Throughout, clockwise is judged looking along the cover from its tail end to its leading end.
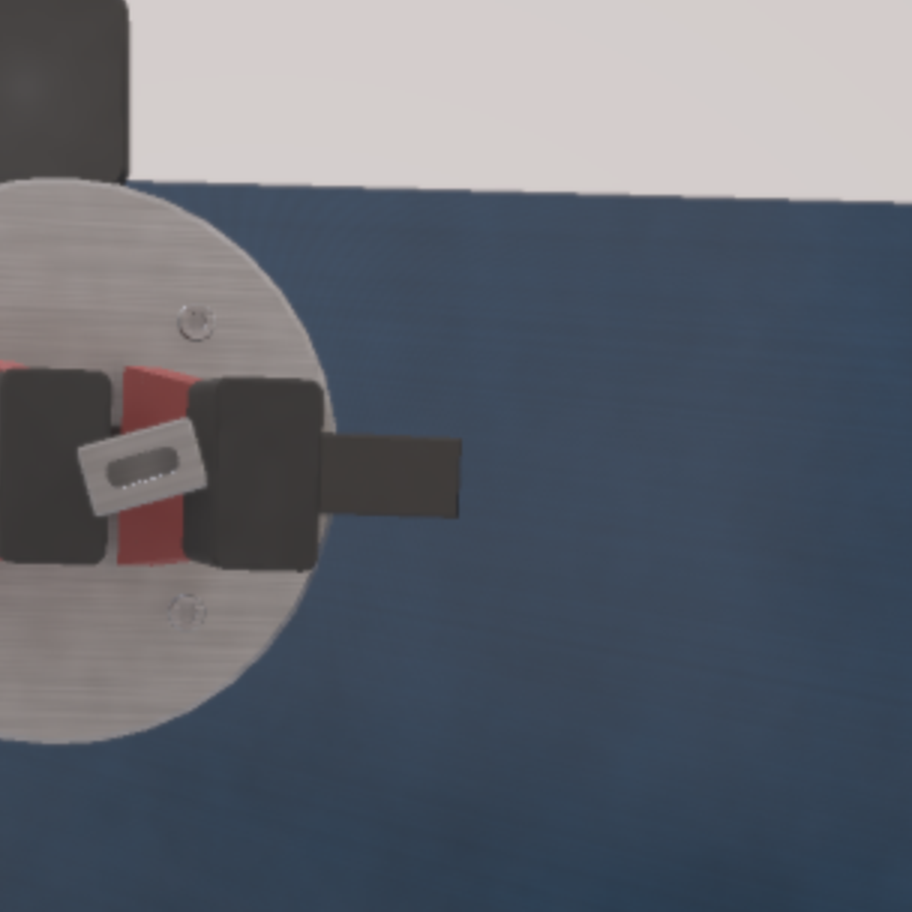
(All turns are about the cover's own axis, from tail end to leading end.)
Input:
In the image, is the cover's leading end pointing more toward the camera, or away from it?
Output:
toward
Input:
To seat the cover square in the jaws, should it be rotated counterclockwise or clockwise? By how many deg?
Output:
18° counterclockwise
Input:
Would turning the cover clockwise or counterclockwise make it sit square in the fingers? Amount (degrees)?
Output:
18° counterclockwise
